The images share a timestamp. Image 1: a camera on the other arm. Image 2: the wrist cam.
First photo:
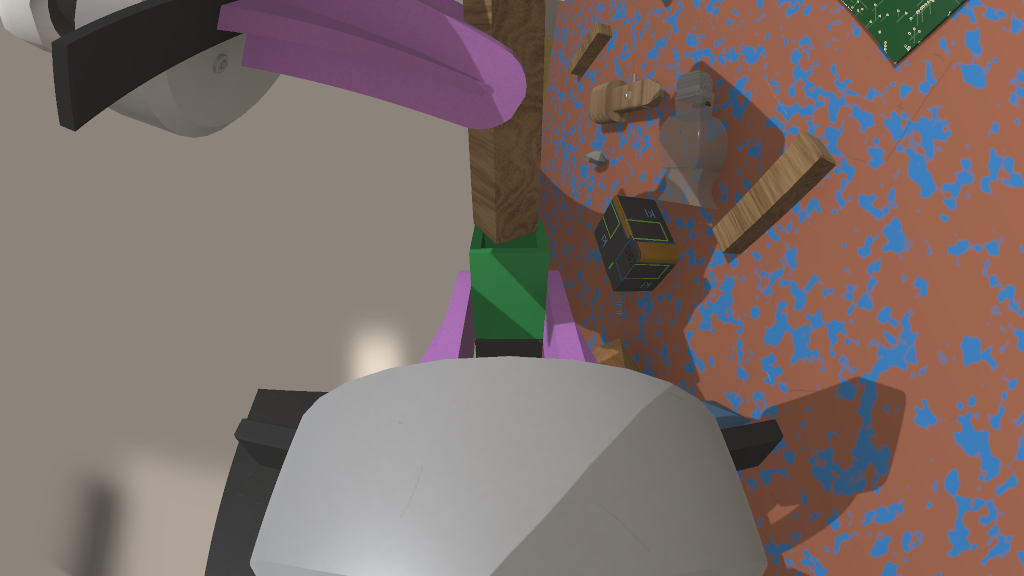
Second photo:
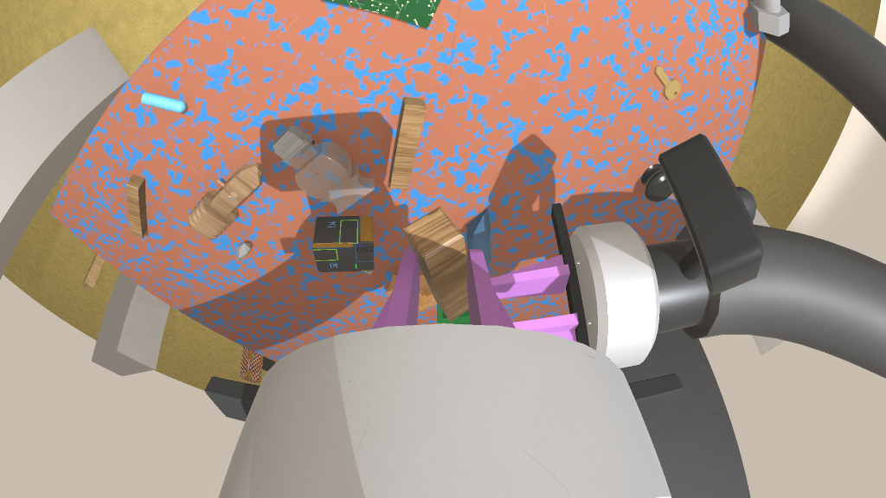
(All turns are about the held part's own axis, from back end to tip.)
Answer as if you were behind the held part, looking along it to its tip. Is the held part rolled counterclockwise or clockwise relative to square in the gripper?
Counterclockwise
